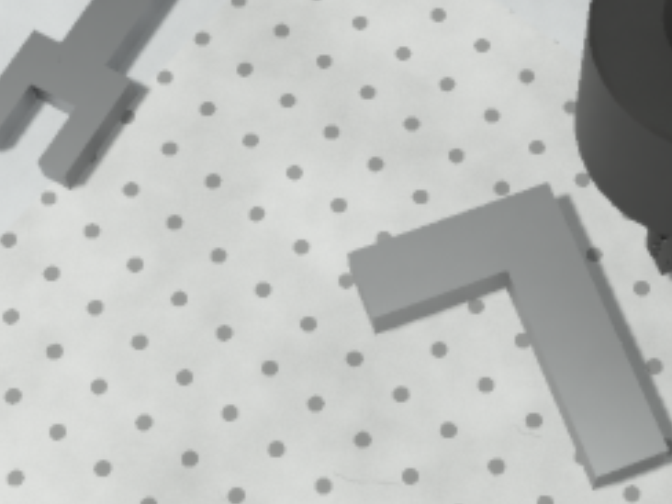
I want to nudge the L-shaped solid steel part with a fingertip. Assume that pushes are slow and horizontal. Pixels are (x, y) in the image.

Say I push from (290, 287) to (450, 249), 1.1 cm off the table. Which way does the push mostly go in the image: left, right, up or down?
right

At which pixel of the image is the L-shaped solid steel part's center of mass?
(524, 312)

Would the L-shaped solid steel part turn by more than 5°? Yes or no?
Yes
